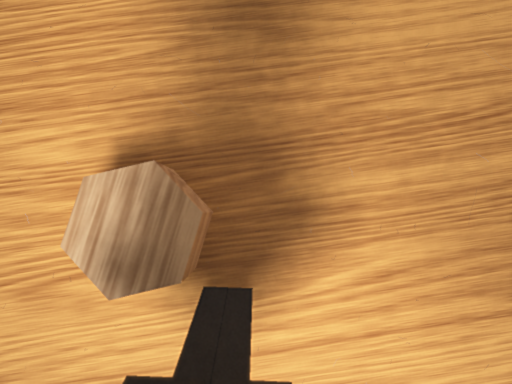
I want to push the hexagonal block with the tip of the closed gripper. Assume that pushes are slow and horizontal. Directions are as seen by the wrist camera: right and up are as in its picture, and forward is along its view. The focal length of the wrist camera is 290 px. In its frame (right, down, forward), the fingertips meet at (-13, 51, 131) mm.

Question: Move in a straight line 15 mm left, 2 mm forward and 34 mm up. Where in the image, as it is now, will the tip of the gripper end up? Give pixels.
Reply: (196, 227)

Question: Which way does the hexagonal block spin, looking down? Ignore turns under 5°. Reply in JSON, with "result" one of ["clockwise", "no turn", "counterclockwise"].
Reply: {"result": "counterclockwise"}

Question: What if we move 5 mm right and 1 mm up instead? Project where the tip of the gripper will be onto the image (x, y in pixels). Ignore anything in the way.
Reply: (238, 301)

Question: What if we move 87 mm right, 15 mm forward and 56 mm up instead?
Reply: (402, 182)
